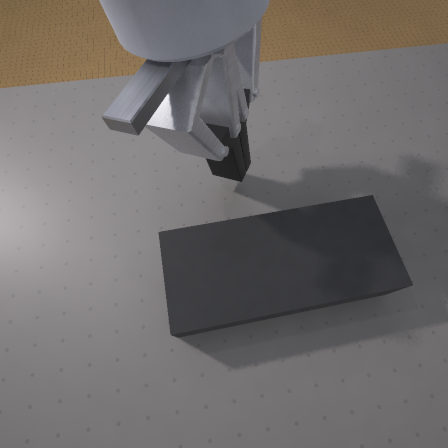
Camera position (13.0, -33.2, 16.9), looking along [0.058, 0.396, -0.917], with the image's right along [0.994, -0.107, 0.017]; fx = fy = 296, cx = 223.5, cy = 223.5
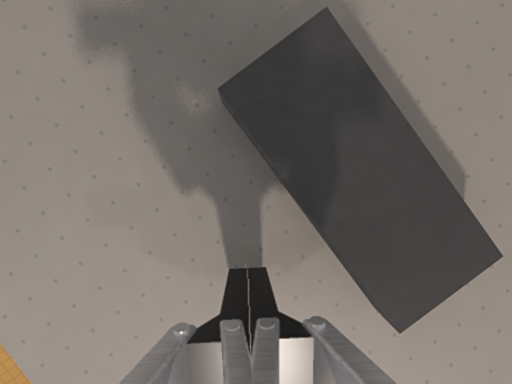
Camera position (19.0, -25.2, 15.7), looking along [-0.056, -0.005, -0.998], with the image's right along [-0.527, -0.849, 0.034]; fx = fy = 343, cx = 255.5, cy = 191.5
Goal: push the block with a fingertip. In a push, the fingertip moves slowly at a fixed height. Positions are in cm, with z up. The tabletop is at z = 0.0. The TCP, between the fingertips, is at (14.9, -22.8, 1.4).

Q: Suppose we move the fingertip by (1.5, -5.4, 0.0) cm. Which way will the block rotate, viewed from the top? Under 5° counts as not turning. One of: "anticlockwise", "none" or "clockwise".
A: none
